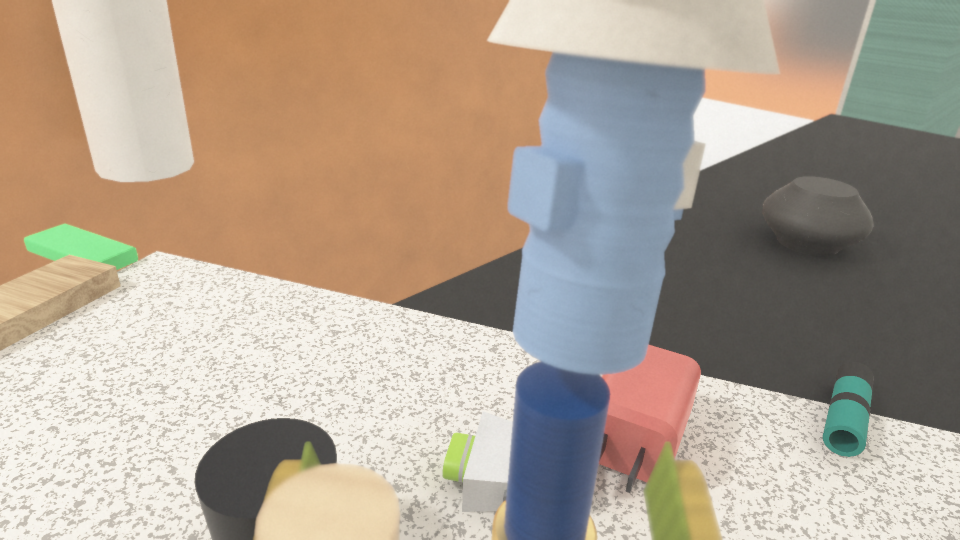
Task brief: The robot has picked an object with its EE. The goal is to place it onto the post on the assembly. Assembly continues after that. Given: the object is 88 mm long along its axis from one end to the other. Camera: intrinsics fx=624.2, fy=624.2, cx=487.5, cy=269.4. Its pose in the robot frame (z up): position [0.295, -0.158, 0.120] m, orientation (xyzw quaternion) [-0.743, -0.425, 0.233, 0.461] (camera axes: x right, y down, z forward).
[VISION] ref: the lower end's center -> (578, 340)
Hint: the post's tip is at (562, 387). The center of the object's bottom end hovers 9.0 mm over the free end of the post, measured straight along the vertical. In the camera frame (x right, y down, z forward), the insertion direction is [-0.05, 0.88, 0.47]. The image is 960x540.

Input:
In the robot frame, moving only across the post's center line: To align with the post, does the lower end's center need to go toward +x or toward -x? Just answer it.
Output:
+x

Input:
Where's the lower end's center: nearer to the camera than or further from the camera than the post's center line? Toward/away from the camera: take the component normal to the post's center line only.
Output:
Further

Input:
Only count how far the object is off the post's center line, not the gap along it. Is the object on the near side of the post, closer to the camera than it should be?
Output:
No

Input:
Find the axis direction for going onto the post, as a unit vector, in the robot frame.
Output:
[0.00, 0.00, -1.00]

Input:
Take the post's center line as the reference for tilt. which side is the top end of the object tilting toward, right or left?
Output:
right

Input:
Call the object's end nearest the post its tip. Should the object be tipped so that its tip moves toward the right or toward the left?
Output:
Its tip should move toward the right.

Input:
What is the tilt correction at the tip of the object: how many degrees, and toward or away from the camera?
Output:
7° away from the camera

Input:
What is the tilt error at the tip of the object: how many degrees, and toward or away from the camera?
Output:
7° toward the camera

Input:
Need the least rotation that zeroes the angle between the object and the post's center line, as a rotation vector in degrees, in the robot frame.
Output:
[6, 3, 0]
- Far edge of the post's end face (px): (566, 360)
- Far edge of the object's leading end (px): (581, 312)
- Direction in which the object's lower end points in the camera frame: [-0.10, 0.92, 0.37]
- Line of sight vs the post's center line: 52 degrees
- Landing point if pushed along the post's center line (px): (573, 378)
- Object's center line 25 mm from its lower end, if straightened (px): (595, 215)
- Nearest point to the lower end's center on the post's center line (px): (567, 348)
